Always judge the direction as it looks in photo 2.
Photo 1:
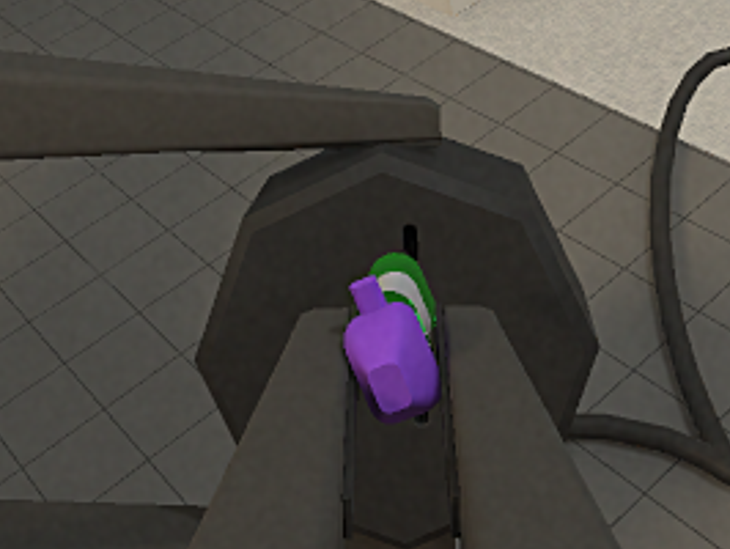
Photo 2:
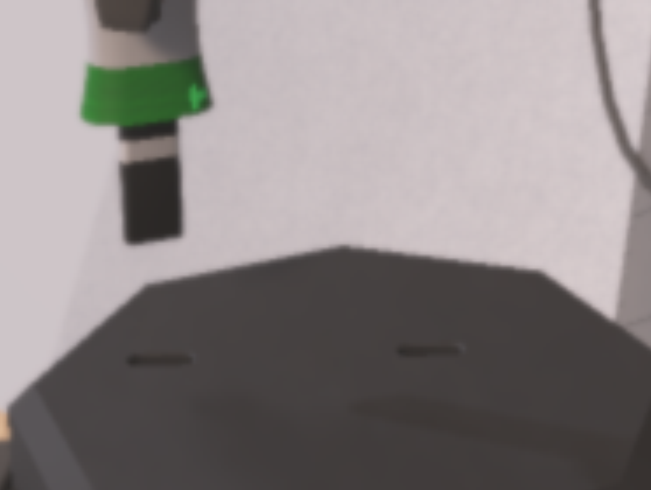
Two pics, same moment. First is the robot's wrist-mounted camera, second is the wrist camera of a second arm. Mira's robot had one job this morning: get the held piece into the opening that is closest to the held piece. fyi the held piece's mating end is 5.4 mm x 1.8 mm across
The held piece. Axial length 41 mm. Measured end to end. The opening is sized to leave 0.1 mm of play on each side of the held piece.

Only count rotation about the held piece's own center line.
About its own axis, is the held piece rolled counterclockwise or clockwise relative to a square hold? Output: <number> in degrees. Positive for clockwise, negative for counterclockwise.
-22
